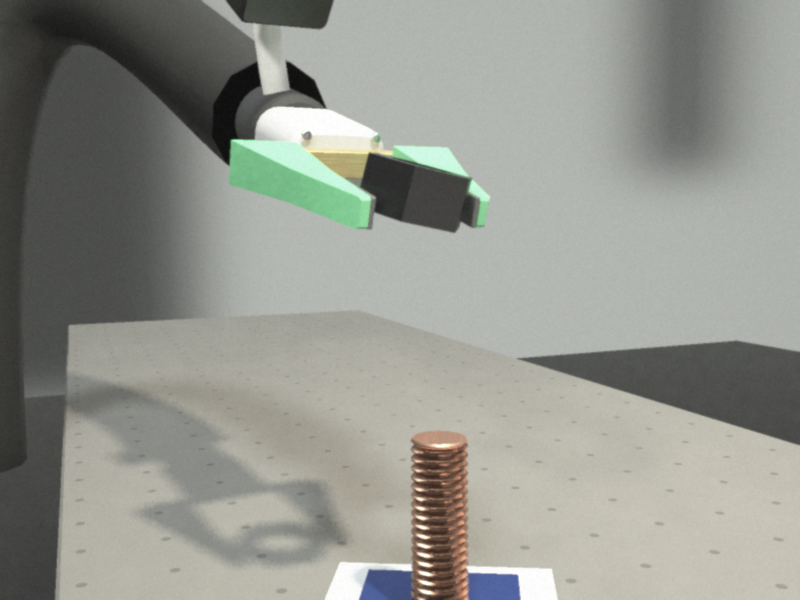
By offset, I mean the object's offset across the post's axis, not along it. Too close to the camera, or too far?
Too close.
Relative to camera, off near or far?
Near
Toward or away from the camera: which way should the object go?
Away from the camera
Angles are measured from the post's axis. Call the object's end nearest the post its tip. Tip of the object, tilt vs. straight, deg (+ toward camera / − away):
-6°
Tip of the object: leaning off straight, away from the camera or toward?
Away
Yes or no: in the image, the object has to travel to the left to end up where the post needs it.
No
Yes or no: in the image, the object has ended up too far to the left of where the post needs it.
Yes
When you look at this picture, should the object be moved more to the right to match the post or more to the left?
right
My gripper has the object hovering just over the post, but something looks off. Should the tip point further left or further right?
Further right.
